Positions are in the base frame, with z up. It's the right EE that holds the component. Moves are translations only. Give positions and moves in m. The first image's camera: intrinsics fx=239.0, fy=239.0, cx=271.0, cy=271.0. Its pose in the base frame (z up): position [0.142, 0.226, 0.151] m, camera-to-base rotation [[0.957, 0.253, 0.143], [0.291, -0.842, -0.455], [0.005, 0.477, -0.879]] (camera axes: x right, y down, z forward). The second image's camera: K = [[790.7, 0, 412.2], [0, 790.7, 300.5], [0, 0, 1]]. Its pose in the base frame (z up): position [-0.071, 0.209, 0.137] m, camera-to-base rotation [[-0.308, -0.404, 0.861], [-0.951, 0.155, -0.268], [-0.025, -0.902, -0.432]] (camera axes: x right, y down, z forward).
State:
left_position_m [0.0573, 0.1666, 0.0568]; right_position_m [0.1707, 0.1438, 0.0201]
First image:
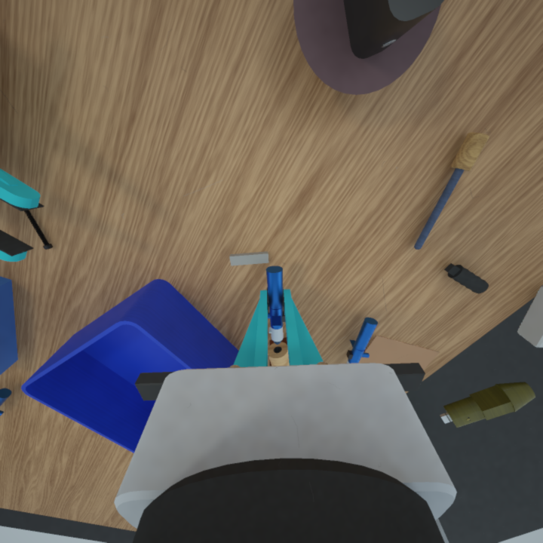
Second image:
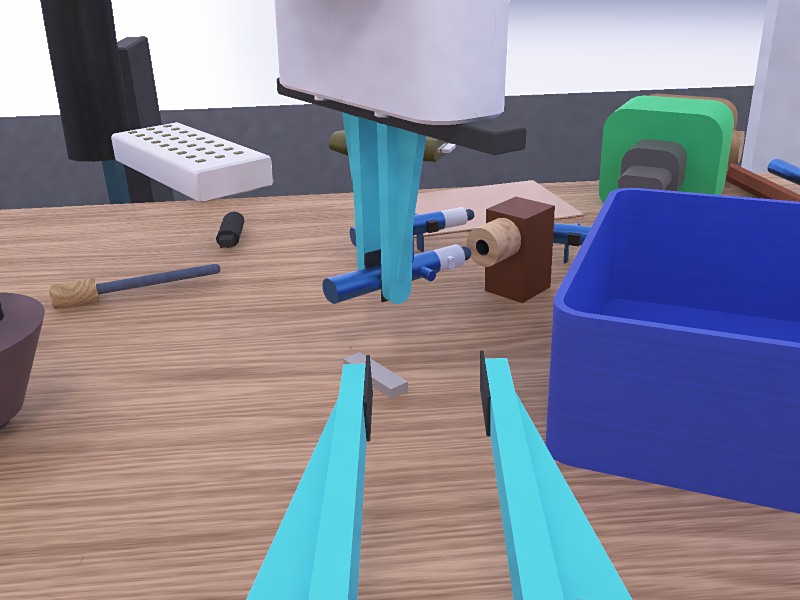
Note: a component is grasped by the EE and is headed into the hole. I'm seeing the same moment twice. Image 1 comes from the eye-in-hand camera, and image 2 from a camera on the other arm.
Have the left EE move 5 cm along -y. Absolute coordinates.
[0.0573, 0.1166, 0.0568]
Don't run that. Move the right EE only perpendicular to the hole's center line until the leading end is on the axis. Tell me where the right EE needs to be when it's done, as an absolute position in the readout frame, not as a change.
[0.1695, 0.1431, 0.0202]
